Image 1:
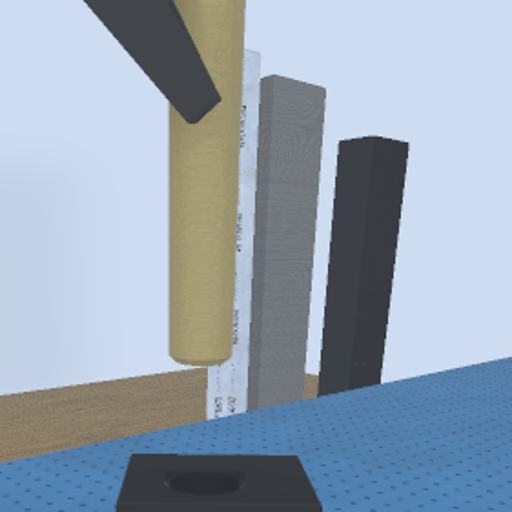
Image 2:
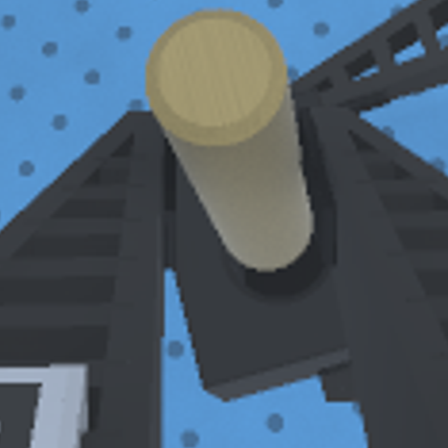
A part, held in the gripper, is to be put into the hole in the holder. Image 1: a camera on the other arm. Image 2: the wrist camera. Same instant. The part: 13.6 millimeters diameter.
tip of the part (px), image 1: [200, 361]
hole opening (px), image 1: [205, 478]
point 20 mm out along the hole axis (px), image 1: [206, 392]
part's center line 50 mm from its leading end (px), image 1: [205, 85]
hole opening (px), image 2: [277, 244]
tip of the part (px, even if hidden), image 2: [266, 224]
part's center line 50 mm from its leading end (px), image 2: [237, 141]
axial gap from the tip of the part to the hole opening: 26.7 mm
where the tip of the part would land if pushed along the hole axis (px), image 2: [277, 253]
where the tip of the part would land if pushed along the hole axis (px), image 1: [198, 478]

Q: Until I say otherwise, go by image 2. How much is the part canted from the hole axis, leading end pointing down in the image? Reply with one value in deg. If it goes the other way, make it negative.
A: 0

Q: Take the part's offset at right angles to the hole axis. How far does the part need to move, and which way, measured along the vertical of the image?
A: 1.5 mm toward the top

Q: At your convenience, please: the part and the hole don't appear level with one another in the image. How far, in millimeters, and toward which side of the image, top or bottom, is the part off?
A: Toward the bottom, 1.5 mm

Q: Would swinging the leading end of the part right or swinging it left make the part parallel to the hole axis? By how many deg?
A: 0°

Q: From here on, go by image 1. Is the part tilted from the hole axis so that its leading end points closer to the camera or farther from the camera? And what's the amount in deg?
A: 0°
